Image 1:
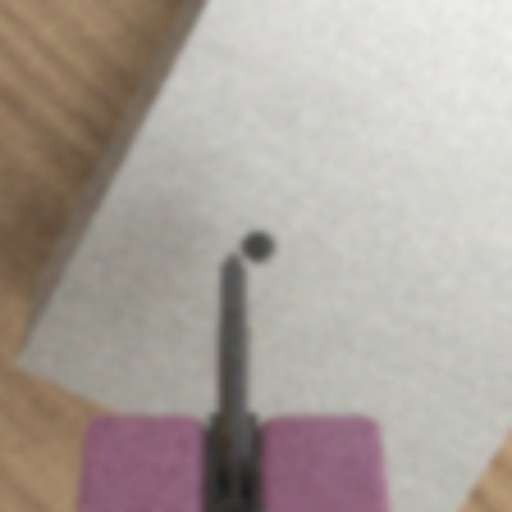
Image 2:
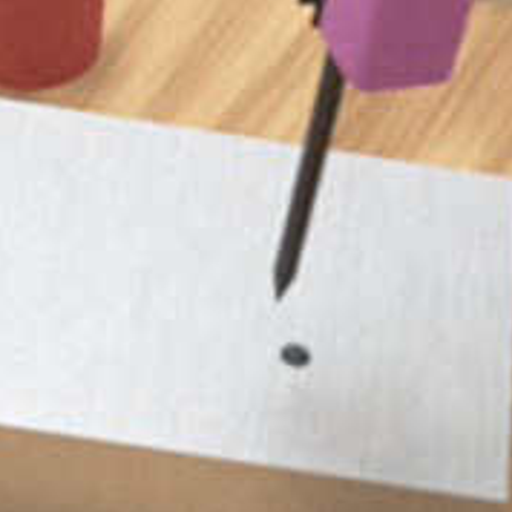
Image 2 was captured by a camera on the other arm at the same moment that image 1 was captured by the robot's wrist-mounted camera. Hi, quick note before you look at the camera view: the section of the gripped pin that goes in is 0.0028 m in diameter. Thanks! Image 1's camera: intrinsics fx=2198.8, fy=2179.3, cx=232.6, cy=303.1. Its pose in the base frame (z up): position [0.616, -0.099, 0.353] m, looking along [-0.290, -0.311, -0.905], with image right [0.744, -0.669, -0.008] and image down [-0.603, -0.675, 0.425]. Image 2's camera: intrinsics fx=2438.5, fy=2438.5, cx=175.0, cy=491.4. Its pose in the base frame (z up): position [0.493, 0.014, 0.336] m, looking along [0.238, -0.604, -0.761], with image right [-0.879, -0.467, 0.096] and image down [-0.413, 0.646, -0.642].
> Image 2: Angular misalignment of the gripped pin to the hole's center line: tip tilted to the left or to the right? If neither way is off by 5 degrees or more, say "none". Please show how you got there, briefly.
Tip at (277, 301)
30 mm back along its center line: (331, 84)
If it were straight, that would be at (316, 88)
The difference has a component of 14.6 px to the right
At about 10.1 px/mm, that's 14.6 / 10.1 = 1.4 mm
Its rear end leans asin(1.4 / 30) = 3° that way, so its tip points to the left
Answer: none
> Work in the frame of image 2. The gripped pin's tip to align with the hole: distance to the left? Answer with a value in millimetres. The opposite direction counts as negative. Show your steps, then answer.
Tip at (277, 301), hole at (295, 354)
Gap along the axis ≈ 12.3 mm
Pushed straight in, it lands at (263, 378)
Its miss has a component of 27.3 px to the left
Scale that way ≈ 8.88 px/mm
Offset = 27.3 / 8.88 = 3.1 mm
Answer: -3.1
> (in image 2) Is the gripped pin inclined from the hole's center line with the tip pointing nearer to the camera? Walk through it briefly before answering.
Tip at (277, 301)
30 mm back along its center line: (331, 84)
If it were straight, that would be at (316, 88)
The difference has a component of 7.2 px further from the camera
At about 6.54 px/mm, that's 7.2 / 6.54 = 1.1 mm
Its rear end leans asin(1.1 / 30) = 2° that way, so its tip points nearer to the camera
Answer: yes
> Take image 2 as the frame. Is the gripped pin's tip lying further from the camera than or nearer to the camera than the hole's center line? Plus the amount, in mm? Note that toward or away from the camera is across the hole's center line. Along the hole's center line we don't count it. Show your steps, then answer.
Image 2: tip at (277, 301), hole at (295, 354)
Image 1: tip at (233, 252), hole at (257, 248)
Let g be the gap along the axis, d the offset away from image 2's camera, and s the offset to the right in image 2
s ≈ -3.1 mm
In image 2 it looks 5.2 mm out along the axis: 0.7 g + 0.72 d + 0.01 s = 5.2
In image 1 it looks -2.4 mm across the axis (right is positive): 0.87 d - 0.5 s = -2.4
Solving: g = 12.1 mm, d = -4.5 mm
Answer: nearer, 4.5 mm
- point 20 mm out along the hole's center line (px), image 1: (257, 329)
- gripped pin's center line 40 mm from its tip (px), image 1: (233, 465)
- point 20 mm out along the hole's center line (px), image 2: (320, 226)
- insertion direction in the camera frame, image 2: [-0.10, 0.64, 0.76]
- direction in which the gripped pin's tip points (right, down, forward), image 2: [-0.15, 0.66, 0.74]
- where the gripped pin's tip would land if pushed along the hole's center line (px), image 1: (234, 206)
